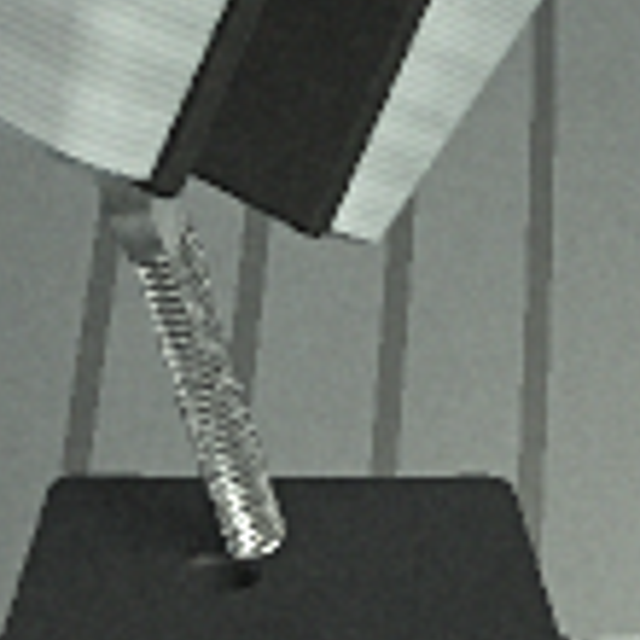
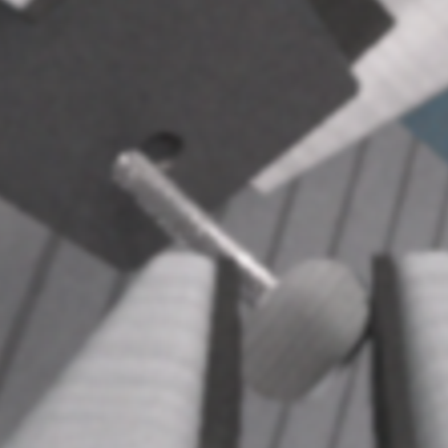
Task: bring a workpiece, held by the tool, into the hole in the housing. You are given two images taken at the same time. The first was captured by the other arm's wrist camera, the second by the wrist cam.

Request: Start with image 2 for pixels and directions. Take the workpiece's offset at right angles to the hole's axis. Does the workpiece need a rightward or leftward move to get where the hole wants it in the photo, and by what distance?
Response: Rightward, 4 mm
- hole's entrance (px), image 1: (219, 572)
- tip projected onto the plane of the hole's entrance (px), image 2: (125, 161)
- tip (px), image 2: (127, 166)
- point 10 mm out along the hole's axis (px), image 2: (187, 213)
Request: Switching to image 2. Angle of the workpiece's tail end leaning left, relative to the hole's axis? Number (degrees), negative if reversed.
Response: -20
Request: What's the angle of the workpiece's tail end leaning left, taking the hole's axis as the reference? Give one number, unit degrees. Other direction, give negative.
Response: -20
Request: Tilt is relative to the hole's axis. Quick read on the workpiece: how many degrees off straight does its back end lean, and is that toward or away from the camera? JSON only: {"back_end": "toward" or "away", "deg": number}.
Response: {"back_end": "away", "deg": 5}
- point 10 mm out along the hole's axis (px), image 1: (218, 424)
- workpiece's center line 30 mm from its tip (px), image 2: (313, 339)
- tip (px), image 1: (255, 538)
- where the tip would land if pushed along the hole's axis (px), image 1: (255, 549)
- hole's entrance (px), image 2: (161, 151)
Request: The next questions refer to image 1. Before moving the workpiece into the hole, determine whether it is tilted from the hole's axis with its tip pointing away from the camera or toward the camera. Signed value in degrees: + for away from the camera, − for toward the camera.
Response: 16
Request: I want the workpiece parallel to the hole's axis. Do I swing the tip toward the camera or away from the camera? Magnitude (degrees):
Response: toward, 16 degrees
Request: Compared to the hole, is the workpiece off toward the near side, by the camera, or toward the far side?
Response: Toward the far side, 3 mm.
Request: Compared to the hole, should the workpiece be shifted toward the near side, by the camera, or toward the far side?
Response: Toward the near side, 3 mm.
